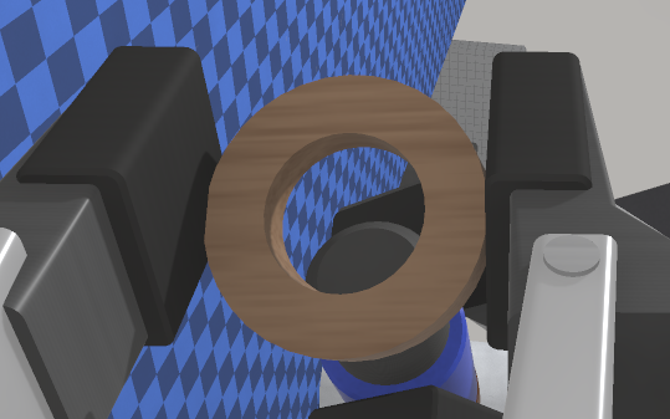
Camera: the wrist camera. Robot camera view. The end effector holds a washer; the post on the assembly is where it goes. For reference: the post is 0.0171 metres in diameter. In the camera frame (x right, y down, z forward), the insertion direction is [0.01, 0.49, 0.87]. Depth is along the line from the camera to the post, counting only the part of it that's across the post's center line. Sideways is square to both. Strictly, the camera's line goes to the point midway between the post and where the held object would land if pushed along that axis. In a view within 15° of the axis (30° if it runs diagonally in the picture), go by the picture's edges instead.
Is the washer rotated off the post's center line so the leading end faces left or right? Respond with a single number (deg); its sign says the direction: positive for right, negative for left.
+11
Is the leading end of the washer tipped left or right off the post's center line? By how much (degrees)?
right, 11°
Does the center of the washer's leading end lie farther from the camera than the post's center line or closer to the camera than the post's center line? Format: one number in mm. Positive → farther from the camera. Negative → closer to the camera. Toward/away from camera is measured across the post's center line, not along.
+4.9
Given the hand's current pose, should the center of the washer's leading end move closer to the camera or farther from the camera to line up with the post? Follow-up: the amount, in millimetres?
closer, 4.9 mm
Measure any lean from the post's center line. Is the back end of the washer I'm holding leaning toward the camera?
Yes.
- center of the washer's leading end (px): (358, 222)
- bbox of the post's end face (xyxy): [317, 228, 421, 323]
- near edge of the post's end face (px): (386, 319)
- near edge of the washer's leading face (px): (412, 347)
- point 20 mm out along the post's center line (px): (339, 197)
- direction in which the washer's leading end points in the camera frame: [0.09, 0.23, 0.97]
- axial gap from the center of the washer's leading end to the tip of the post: 4.9 mm
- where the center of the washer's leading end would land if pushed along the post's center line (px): (364, 239)
